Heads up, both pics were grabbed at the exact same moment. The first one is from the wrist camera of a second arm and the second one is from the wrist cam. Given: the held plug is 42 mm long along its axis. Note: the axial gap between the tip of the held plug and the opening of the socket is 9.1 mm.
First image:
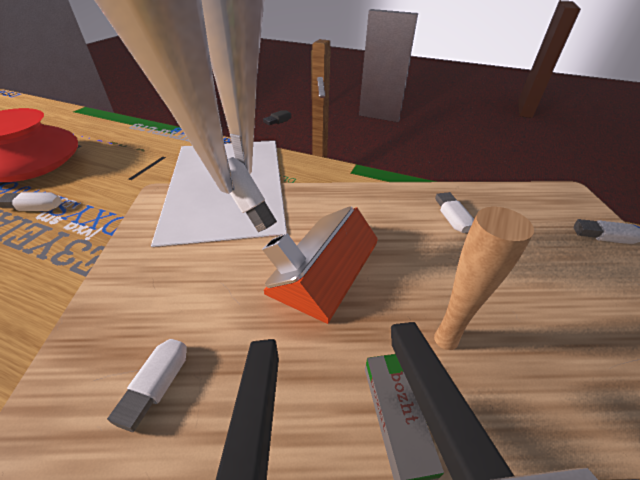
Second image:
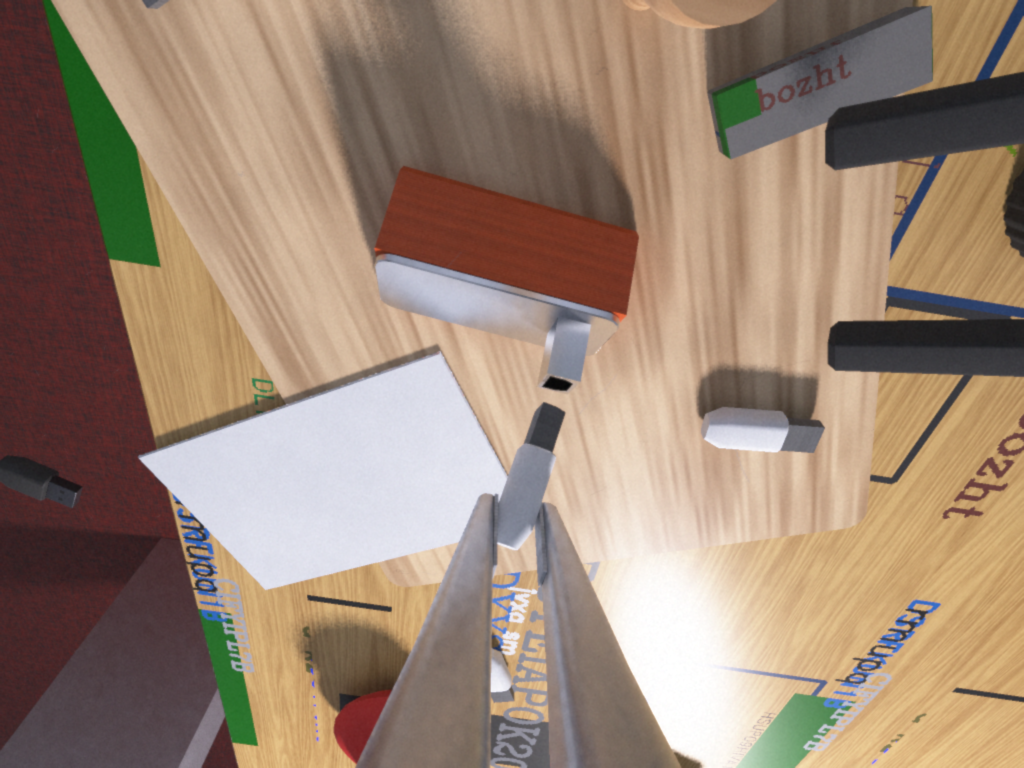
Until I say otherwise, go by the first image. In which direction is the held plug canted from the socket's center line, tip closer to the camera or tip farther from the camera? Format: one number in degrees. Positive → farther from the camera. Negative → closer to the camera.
-4.5
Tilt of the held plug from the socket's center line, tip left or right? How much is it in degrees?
5.9 degrees left
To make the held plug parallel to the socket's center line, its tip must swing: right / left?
right
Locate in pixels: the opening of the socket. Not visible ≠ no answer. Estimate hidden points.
(274, 241)
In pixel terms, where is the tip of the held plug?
(266, 227)
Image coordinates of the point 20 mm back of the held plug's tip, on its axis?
(247, 196)
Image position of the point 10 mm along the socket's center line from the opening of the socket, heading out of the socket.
(263, 227)
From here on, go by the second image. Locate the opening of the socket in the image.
(557, 384)
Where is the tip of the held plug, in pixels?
(550, 410)
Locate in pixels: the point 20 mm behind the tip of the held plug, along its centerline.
(530, 472)
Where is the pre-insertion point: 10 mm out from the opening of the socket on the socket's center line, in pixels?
(551, 414)
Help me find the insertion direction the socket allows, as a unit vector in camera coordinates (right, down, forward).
[0.21, -0.93, 0.30]
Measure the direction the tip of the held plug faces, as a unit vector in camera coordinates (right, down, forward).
[0.33, -0.89, 0.30]
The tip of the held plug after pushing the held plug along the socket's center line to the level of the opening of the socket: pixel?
(556, 382)
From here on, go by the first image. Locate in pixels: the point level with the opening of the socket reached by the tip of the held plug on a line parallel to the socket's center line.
(276, 240)
